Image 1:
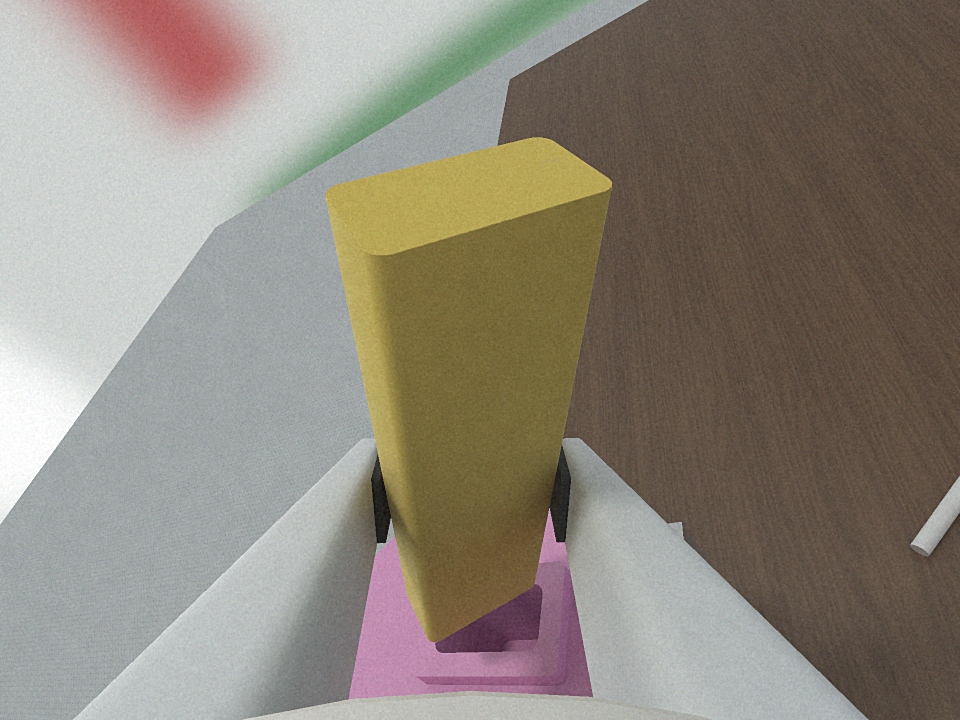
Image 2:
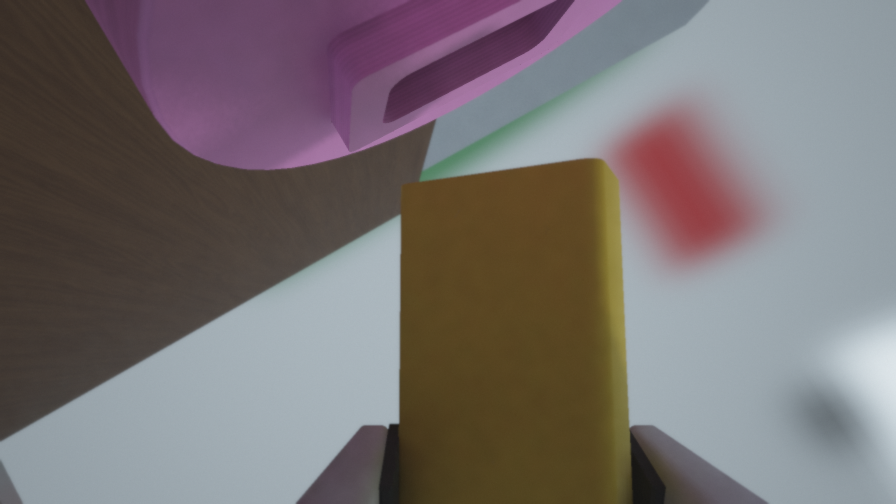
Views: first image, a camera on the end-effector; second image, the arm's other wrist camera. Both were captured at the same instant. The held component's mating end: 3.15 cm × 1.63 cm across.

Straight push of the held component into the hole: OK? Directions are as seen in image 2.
Not yet. Tilt the held component's back end 27.5° right and 15.7° away from the camera, pivoting on its tip. Roll it 39.1° clockwise, as seen from its back end. Shift the held component 5.4 mm right and 2.8 mm away from the camera. Then push it straight in.
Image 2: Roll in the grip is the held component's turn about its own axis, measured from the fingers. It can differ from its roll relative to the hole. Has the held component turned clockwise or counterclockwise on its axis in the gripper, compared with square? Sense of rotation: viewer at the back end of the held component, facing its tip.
counterclockwise
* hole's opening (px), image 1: [487, 618]
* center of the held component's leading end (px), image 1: [471, 586]
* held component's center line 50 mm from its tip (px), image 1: [471, 482]
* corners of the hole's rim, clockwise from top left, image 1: [446, 590], [543, 582], [537, 651], [432, 653]
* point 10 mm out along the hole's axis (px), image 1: [470, 602]
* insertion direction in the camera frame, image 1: [0.50, 0.69, 0.53]
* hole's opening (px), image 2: [476, 61]
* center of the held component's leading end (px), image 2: [507, 184]
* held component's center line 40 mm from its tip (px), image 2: [511, 448]
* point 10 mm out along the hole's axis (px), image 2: [508, 115]
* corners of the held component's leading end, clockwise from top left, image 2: [394, 184], [601, 155], [621, 183], [443, 204]
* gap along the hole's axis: 19.4 mm
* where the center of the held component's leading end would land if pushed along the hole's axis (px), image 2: [445, 76]
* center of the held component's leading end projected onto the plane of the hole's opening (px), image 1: [506, 618]
